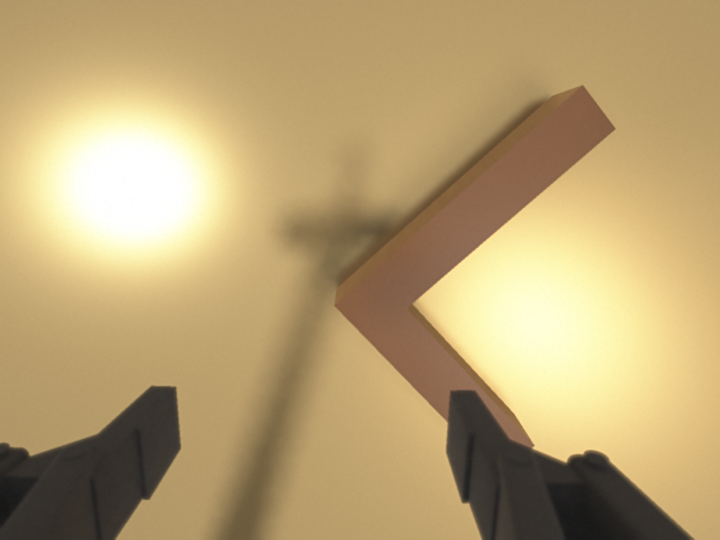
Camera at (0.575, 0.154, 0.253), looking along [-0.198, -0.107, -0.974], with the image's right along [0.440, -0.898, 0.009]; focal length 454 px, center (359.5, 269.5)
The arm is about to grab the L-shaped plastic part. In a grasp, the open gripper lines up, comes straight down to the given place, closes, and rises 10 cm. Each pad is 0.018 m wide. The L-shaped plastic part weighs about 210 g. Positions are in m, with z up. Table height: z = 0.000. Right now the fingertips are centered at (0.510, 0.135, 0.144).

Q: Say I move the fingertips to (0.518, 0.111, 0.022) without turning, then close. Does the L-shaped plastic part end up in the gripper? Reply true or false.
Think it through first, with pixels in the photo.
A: Open fingertips: (314, 299) and (448, 301)
Their height above the table: 0.022 m
Way in: clear.
The fingers overlap it by 0.012 m from their tips.
Width at the pads: 0.046 m
Once gripped, the pads press on it about 20° from head-on.
Weight: about 210 g
Center of mass: (455, 287), 0.042 m horizontally from the middle of where it's gripped
The pads can hold that.
Answer: true

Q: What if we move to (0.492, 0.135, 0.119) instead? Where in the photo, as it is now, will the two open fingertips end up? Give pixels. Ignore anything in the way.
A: (188, 420) and (407, 423)

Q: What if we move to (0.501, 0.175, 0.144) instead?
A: (23, 386) and (298, 390)

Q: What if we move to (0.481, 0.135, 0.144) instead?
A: (143, 501) and (400, 503)

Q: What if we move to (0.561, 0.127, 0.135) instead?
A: (290, 257) and (559, 262)

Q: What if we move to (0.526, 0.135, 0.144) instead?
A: (201, 368) and (476, 372)

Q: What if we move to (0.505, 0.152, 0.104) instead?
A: (170, 348) and (375, 351)

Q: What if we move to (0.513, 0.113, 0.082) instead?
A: (291, 351) and (469, 353)

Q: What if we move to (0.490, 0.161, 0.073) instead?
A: (168, 340) and (339, 343)
